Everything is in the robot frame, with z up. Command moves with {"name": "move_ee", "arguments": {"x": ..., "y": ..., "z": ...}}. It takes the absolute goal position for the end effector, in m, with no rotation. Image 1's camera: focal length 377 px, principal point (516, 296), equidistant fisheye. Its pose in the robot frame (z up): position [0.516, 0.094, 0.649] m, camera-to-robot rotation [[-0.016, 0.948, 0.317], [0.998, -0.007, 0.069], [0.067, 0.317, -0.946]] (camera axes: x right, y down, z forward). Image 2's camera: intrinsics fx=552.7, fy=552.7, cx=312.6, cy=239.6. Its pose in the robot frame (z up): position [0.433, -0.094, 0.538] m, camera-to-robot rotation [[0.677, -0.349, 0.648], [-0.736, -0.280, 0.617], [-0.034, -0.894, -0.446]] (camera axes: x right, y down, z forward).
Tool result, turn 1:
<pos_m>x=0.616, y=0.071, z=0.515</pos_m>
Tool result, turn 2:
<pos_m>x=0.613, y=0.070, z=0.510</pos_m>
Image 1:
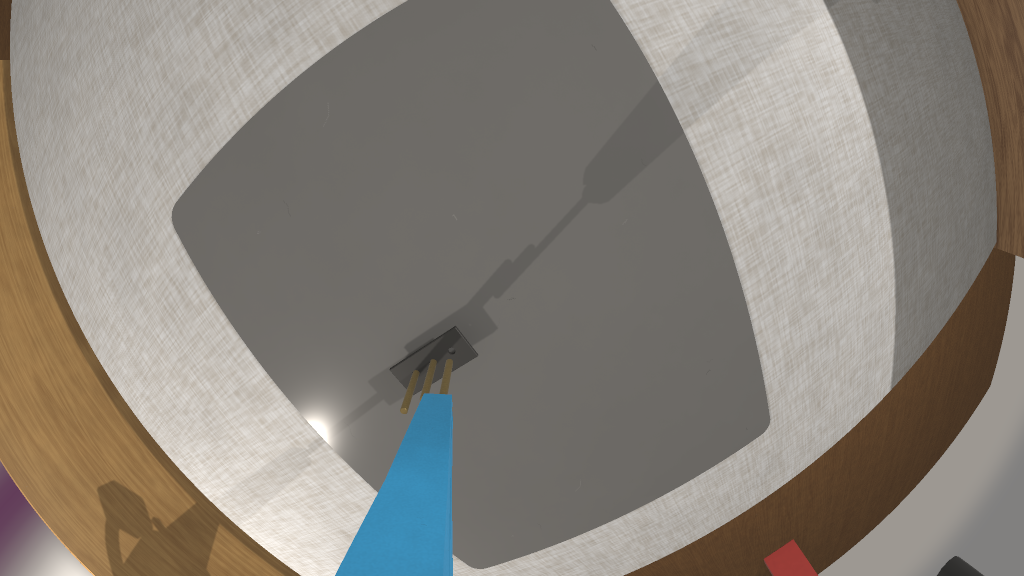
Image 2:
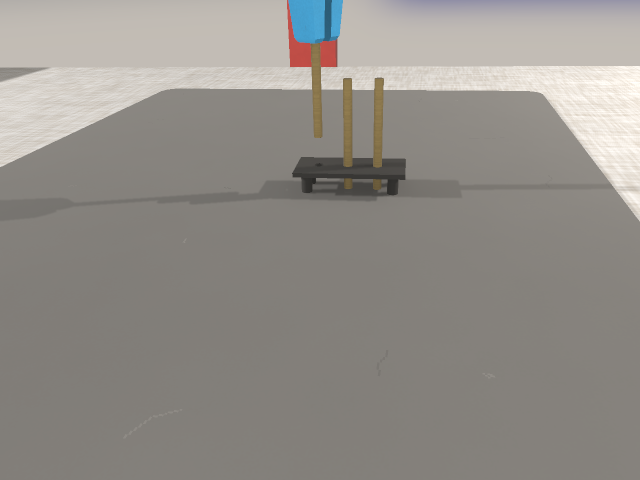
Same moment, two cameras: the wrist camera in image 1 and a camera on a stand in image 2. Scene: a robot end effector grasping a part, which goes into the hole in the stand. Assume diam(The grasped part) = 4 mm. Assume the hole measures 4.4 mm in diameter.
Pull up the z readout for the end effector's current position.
0.510 m

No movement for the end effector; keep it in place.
{"name": "move_ee", "arguments": {"x": 0.613, "y": 0.070, "z": 0.510}}

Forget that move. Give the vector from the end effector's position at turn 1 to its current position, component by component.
x=-0.003, y=-0.001, z=-0.005
